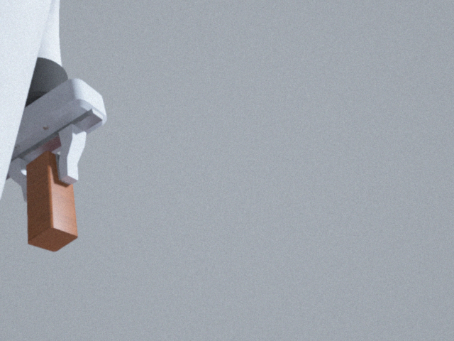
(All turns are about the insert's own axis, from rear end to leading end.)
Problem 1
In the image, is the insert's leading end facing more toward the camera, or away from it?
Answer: toward
